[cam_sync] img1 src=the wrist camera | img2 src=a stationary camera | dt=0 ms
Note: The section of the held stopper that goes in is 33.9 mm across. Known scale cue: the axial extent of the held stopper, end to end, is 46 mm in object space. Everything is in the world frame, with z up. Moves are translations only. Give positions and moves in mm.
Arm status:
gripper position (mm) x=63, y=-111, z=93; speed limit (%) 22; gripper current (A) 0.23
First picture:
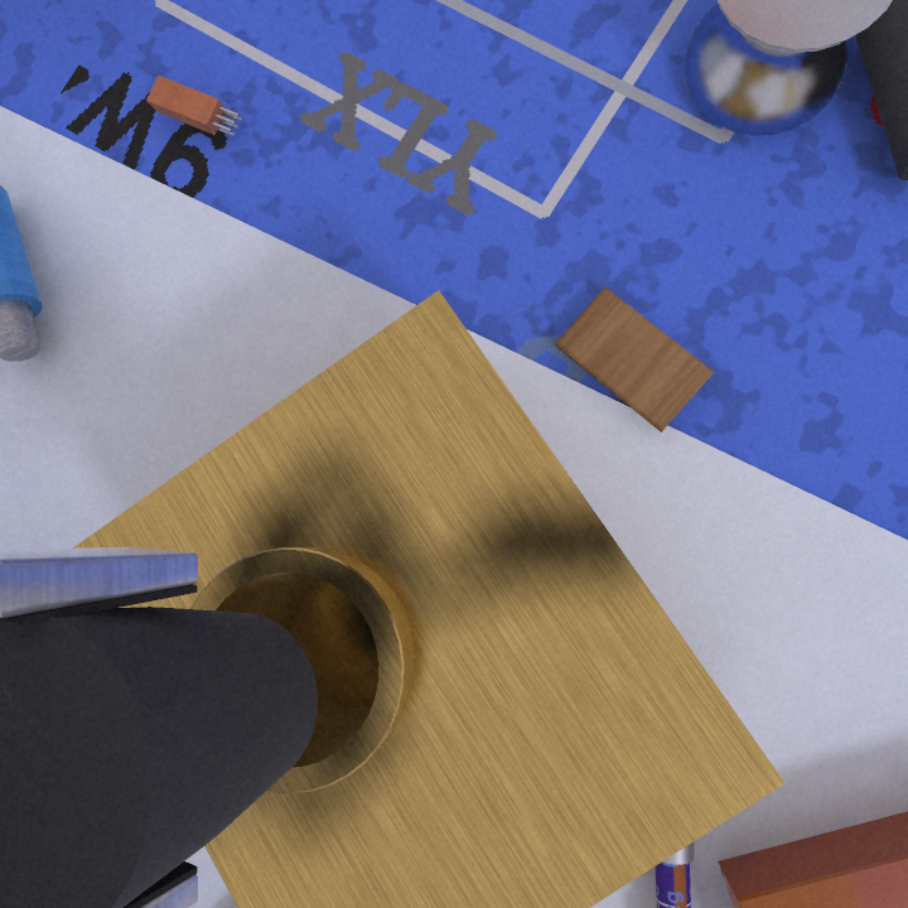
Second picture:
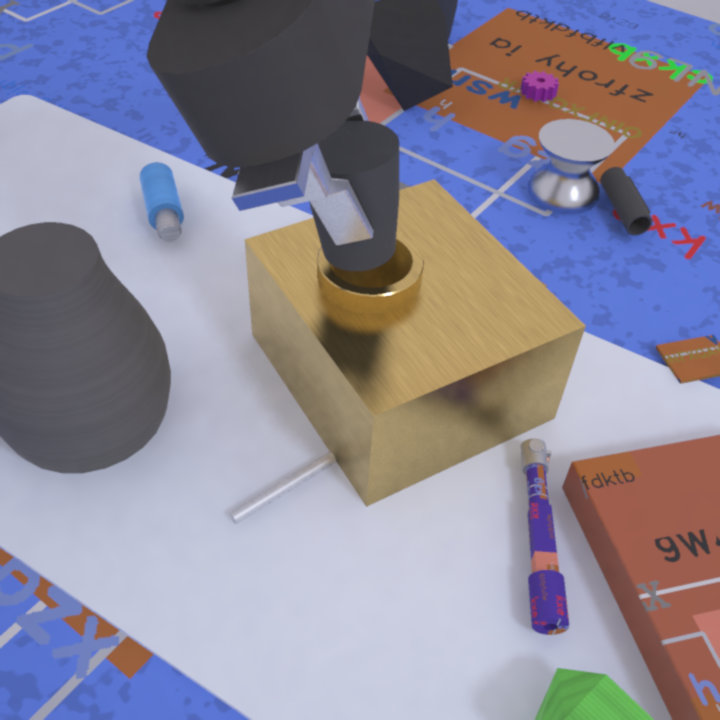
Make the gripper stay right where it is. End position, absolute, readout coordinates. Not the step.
x=63, y=-111, z=93
